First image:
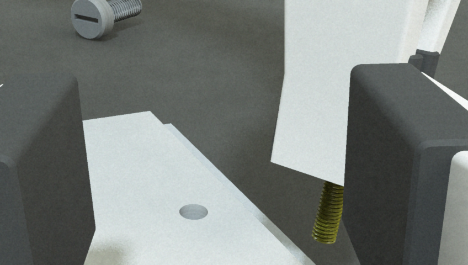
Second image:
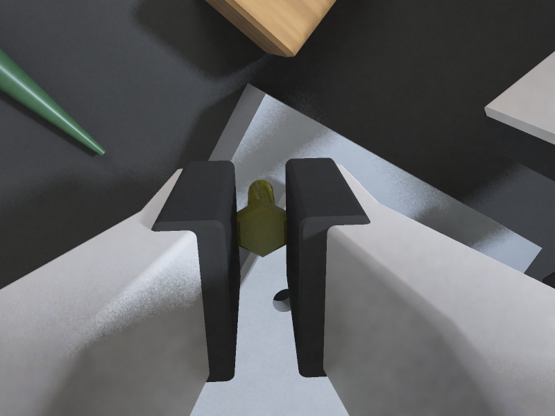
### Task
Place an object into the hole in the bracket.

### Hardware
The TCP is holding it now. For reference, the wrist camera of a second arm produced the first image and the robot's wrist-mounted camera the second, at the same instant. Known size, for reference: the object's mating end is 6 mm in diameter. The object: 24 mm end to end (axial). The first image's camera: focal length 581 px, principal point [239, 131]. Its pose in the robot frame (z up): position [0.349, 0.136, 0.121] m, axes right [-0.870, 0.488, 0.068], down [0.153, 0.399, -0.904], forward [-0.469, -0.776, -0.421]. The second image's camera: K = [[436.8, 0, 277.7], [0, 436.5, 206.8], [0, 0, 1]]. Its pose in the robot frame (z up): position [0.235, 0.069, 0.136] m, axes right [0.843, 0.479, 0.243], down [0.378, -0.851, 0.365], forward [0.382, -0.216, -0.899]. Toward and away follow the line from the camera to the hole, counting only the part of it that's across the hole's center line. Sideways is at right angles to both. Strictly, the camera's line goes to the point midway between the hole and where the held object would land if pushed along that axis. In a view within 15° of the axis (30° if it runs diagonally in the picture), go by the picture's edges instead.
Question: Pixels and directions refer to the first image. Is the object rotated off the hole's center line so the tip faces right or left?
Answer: left
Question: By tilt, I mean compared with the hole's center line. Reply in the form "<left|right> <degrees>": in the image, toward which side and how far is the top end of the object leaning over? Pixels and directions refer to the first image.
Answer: right 5
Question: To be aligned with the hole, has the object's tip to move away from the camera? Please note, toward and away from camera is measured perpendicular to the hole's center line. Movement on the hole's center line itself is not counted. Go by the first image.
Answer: yes
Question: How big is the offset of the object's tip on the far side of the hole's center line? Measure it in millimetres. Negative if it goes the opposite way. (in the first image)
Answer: -9
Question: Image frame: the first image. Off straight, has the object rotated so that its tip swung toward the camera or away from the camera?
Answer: Toward the camera
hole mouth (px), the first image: [193, 211]
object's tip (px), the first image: [323, 238]
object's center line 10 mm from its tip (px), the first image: [332, 200]
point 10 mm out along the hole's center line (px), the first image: [195, 177]
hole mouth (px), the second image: [285, 300]
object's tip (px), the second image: [260, 190]
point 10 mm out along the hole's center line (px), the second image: [296, 322]
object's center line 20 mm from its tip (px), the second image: [261, 225]
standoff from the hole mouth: 2 mm
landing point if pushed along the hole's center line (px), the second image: [259, 188]
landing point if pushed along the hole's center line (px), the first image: [322, 244]
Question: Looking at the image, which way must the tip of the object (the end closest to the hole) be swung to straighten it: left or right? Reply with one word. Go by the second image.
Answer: left
